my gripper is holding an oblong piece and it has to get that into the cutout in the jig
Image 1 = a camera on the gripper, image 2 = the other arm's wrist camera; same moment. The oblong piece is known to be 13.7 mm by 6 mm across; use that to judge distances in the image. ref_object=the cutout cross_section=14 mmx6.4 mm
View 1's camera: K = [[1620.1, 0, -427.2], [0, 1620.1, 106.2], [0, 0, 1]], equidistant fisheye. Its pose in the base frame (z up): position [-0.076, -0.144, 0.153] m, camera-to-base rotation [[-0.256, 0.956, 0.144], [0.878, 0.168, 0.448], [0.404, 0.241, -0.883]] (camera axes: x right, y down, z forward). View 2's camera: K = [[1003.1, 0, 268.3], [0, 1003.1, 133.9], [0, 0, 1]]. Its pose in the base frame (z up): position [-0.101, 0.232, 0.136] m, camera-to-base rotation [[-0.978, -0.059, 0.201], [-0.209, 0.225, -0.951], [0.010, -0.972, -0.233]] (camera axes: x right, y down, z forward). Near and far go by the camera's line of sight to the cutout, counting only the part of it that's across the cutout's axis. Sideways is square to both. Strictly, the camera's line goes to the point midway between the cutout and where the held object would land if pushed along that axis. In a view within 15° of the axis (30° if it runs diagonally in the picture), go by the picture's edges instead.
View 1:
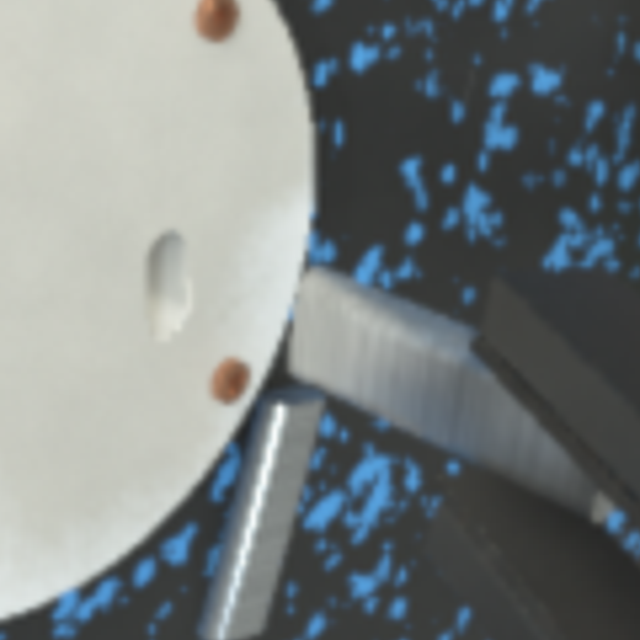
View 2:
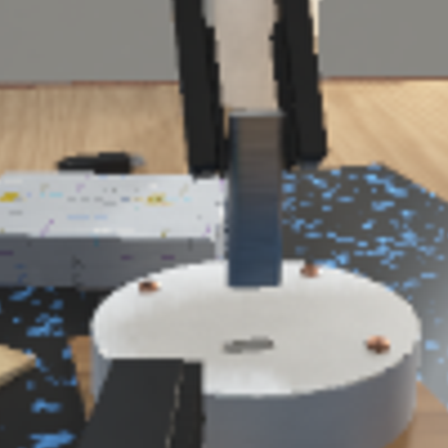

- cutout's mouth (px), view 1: (167, 285)
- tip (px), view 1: (309, 322)
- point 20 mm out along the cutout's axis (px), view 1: (287, 343)
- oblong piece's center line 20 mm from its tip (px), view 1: (445, 383)
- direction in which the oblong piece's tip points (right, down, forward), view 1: [-0.41, -0.23, 0.88]
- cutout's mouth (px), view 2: (247, 345)
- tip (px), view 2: (253, 283)
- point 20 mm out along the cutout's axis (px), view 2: (248, 271)
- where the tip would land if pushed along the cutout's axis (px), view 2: (253, 354)
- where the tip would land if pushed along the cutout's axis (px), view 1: (197, 270)

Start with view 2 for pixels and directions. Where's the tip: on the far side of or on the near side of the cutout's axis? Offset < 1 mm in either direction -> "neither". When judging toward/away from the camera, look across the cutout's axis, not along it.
near side

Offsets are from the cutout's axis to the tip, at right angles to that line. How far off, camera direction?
4.8 mm too close to the camera.

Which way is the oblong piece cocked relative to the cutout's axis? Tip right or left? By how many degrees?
0 deg
